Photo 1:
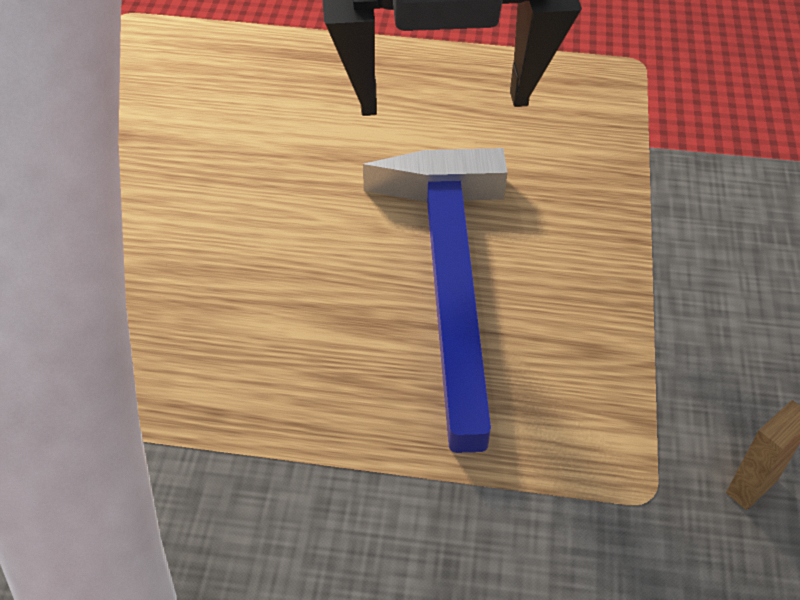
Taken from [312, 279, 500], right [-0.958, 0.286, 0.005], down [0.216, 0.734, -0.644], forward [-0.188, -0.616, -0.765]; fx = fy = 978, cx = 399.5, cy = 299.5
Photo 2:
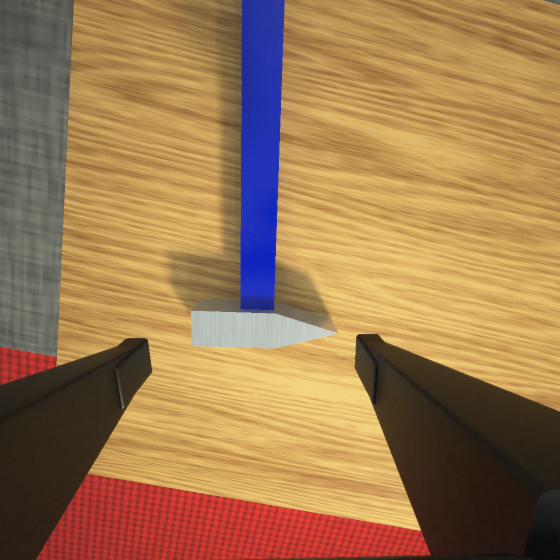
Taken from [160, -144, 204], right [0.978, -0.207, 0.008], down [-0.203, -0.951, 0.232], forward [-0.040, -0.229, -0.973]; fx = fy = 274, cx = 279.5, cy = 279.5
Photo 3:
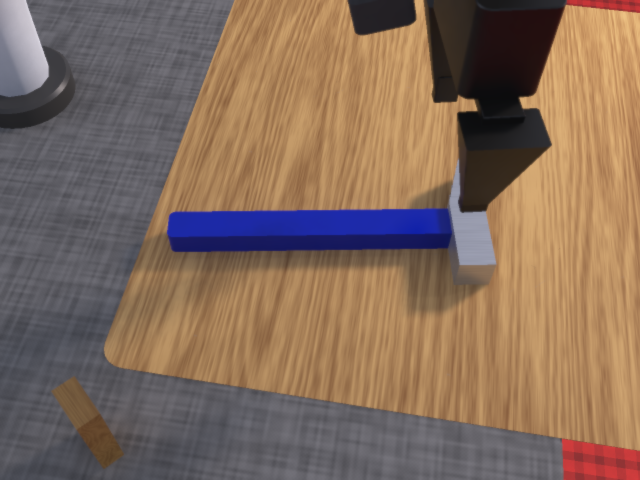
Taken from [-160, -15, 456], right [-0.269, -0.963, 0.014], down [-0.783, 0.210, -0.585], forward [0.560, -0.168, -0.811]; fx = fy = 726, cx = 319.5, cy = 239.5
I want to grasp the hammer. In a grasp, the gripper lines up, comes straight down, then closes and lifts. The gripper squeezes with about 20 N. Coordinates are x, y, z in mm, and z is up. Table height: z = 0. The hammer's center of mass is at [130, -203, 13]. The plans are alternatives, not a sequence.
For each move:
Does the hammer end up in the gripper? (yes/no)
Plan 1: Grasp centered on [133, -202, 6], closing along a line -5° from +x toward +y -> no
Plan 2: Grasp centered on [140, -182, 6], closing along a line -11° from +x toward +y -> yes
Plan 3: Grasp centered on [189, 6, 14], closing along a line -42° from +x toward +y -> no
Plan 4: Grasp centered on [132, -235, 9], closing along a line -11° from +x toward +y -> no
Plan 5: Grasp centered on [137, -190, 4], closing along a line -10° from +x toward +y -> yes
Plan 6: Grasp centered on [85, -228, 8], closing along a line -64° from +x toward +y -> no
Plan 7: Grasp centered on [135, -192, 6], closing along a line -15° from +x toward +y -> yes
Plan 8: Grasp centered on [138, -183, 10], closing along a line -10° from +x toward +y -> yes
